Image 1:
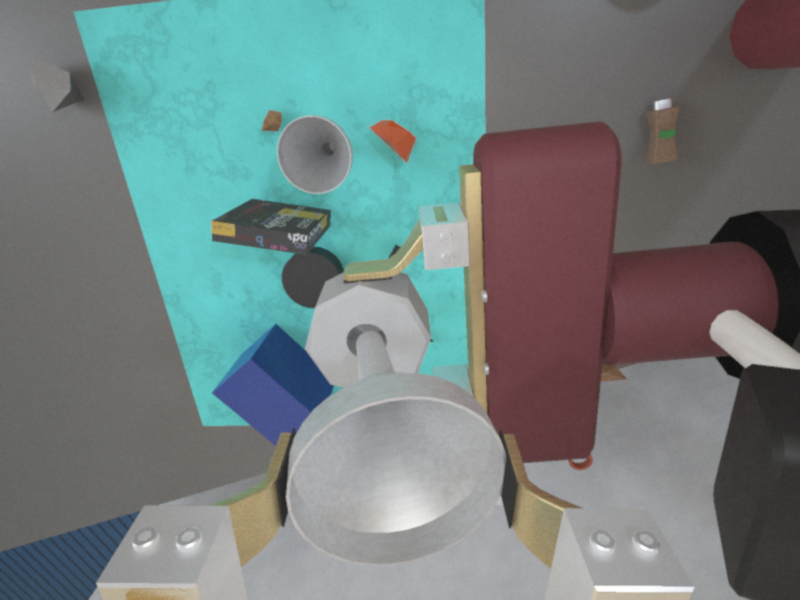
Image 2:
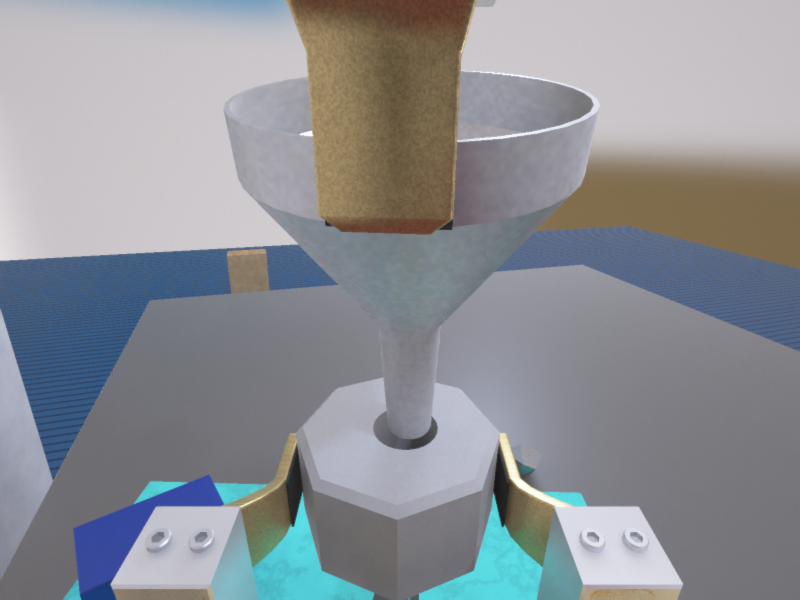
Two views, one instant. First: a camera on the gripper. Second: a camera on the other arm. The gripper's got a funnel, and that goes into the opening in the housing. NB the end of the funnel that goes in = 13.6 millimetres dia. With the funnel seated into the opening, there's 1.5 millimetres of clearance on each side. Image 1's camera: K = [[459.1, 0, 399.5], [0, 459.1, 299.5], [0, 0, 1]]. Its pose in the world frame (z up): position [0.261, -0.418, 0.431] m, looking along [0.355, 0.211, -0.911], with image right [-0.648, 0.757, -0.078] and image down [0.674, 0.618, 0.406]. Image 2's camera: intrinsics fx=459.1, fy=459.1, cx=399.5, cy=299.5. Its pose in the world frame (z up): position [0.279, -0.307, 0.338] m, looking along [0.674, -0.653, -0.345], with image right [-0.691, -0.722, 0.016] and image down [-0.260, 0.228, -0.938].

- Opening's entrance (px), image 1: (366, 341)
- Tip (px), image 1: (369, 343)
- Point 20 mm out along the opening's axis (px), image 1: (362, 368)
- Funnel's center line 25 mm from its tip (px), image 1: (377, 377)
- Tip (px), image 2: (409, 421)
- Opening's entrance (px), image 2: (405, 427)
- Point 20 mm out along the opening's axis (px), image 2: (405, 360)
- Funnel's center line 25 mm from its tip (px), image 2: (409, 344)
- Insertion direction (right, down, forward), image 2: [0.00, 0.91, 0.41]
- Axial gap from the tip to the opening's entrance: 3.0 mm
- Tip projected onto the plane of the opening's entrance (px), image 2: (409, 431)
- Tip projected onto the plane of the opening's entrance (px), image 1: (370, 339)
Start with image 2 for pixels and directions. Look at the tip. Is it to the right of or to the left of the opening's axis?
Right
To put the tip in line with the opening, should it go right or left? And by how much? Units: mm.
1.0 mm left
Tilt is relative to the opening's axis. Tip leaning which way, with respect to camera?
Away from the camera.
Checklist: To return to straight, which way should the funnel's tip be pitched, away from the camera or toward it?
The tip should be pitched 10° toward the camera.
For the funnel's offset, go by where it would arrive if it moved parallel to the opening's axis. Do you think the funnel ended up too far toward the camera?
Yes
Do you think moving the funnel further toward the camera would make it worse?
Yes
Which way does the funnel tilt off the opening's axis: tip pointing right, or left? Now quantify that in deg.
0°
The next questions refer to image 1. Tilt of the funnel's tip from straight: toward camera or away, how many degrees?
Away, 2°
